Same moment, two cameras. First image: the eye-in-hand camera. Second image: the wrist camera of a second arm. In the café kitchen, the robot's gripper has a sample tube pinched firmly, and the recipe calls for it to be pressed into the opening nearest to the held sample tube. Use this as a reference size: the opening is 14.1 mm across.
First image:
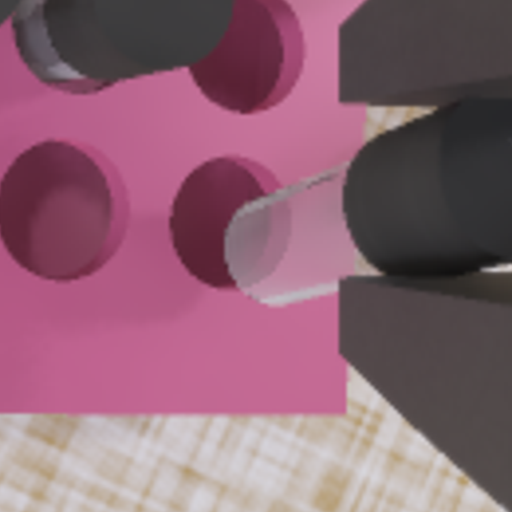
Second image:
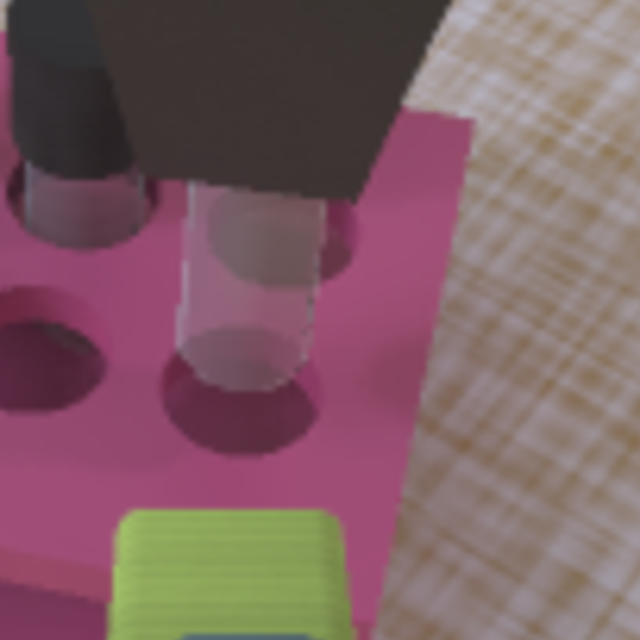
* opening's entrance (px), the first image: [232, 223]
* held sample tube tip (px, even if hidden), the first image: [270, 252]
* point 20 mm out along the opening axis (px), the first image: [323, 227]
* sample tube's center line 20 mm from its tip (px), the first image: [370, 219]
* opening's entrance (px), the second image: [241, 389]
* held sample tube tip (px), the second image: [242, 351]
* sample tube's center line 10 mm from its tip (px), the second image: [251, 260]
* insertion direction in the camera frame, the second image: [-0.05, 0.60, 0.80]
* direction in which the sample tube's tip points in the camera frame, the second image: [-0.07, 0.73, 0.68]
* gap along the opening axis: 9.1 mm
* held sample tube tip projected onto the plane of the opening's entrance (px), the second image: [236, 414]
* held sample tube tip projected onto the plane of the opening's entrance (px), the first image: [231, 248]

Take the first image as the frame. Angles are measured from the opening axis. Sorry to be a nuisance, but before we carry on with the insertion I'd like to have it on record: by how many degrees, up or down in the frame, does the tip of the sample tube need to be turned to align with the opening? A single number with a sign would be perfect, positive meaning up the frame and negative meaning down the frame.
+10°

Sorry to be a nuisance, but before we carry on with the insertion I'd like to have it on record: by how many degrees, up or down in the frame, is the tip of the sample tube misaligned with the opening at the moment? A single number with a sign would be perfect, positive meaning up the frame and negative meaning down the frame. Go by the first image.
-10°

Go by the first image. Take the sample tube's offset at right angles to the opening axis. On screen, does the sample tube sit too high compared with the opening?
No
